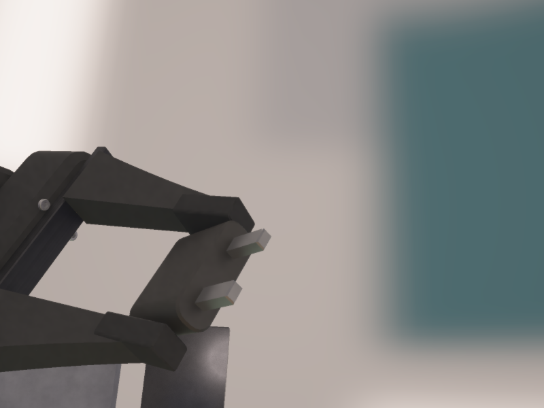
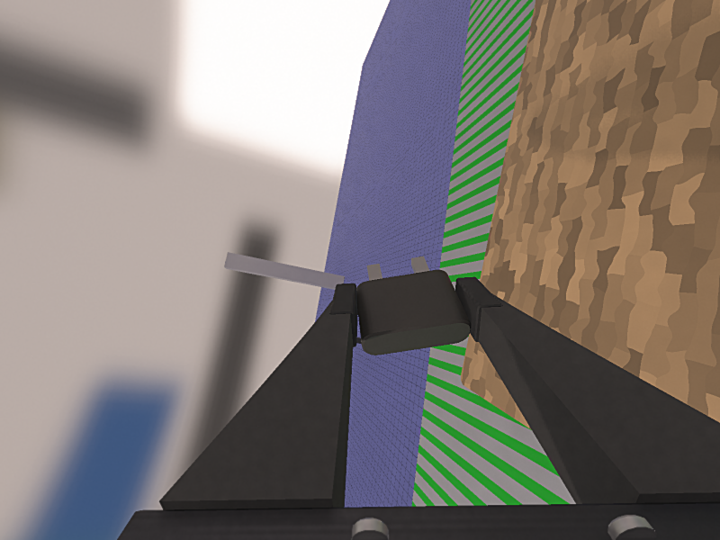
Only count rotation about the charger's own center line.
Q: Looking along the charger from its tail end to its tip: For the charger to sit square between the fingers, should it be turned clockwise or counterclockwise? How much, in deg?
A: clockwise, 4 degrees
